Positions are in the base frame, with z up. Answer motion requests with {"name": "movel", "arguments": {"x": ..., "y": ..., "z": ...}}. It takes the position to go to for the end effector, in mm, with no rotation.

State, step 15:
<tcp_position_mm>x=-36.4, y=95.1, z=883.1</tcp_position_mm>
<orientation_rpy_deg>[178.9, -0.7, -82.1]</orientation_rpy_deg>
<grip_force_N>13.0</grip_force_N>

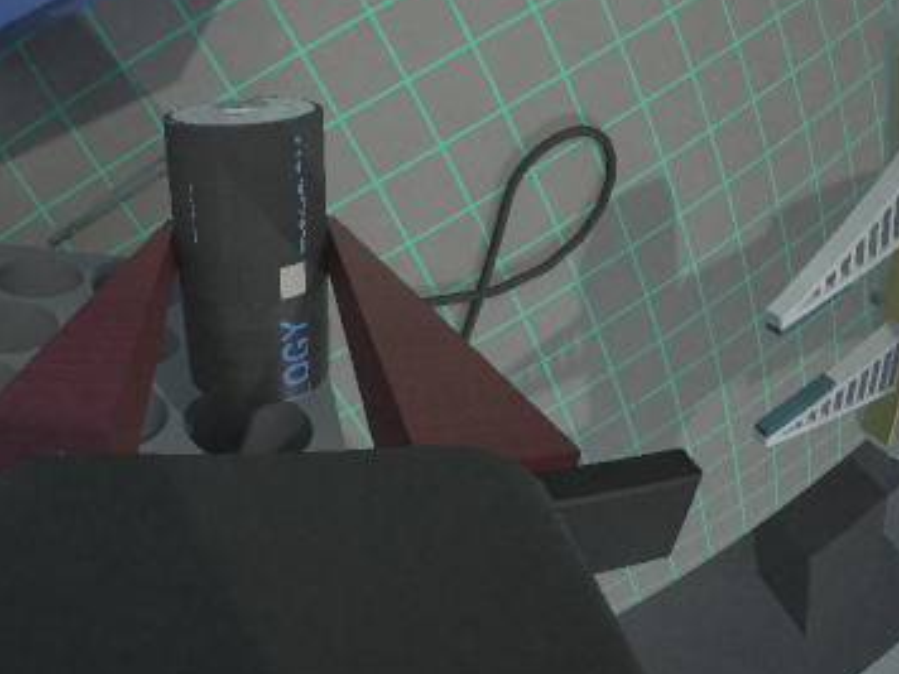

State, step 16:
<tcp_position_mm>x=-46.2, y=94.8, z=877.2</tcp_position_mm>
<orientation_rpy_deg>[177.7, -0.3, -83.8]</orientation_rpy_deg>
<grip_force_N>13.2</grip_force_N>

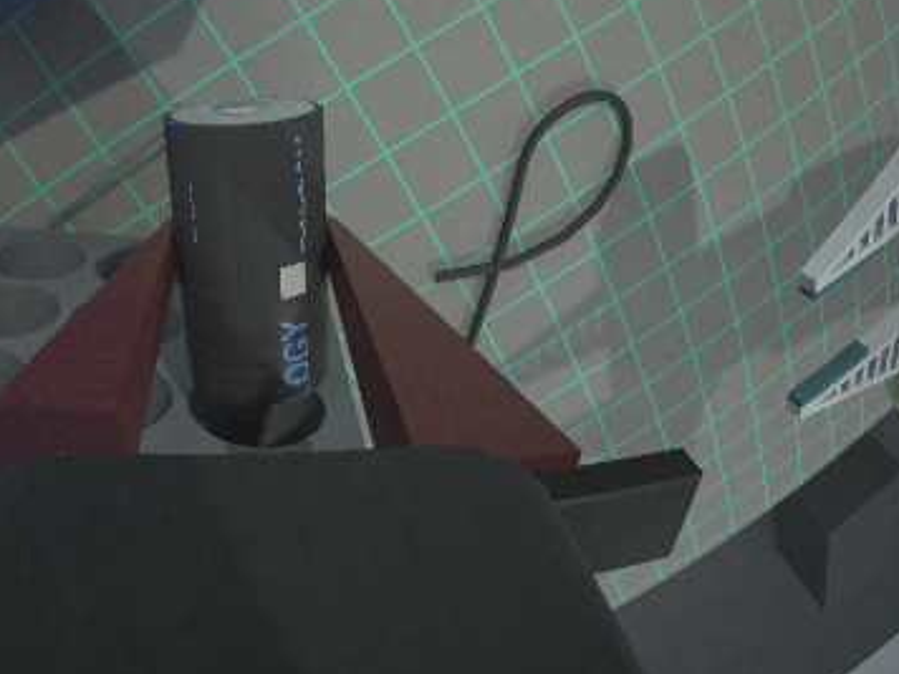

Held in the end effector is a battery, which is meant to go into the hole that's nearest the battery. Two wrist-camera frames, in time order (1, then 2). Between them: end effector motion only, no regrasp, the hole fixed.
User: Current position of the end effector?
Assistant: x=-46.2, y=94.8, z=877.2
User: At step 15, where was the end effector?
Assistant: x=-36.4, y=95.1, z=883.1
